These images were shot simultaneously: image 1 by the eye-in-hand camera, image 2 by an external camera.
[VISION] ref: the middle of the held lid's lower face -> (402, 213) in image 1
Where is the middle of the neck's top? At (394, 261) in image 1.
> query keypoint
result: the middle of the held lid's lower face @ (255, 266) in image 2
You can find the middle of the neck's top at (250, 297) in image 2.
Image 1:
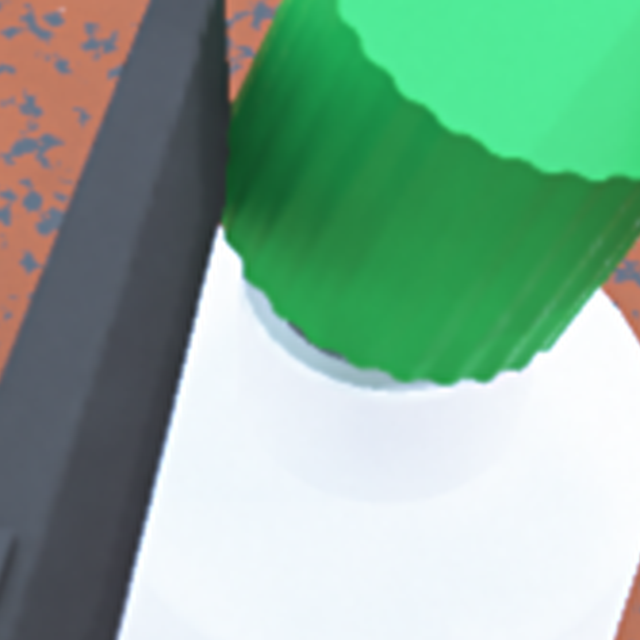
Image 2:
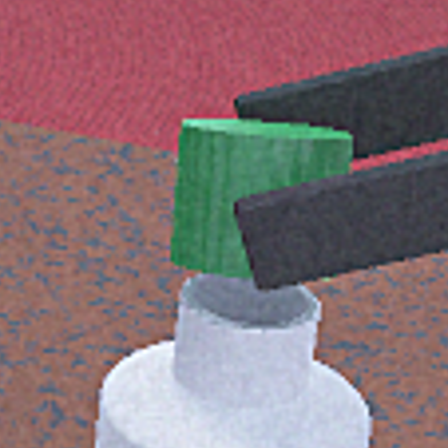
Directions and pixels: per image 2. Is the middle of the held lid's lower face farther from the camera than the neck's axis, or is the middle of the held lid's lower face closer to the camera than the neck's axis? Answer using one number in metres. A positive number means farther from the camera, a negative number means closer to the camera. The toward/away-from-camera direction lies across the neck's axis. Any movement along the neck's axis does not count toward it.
0.000
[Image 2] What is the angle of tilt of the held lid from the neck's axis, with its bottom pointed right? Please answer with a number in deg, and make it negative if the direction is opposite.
3
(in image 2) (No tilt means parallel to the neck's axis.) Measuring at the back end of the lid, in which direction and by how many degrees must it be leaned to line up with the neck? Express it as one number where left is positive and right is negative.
-3°
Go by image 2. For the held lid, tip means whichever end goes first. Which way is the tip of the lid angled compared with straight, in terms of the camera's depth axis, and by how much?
Toward the camera, 18°
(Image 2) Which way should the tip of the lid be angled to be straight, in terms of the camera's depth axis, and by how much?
Away from the camera, 18°
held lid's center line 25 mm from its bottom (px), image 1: (520, 23)
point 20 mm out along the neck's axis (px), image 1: (409, 114)
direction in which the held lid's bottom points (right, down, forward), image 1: [-0.38, 0.64, 0.67]
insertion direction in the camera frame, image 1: [-0.08, 0.67, 0.74]
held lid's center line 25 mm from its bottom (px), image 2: (265, 143)
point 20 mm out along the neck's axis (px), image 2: (262, 208)
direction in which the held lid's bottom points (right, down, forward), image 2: [-0.07, 0.98, 0.20]
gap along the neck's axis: 0.007 m
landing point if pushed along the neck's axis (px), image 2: (250, 297)
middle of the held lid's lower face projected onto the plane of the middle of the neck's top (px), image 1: (398, 262)
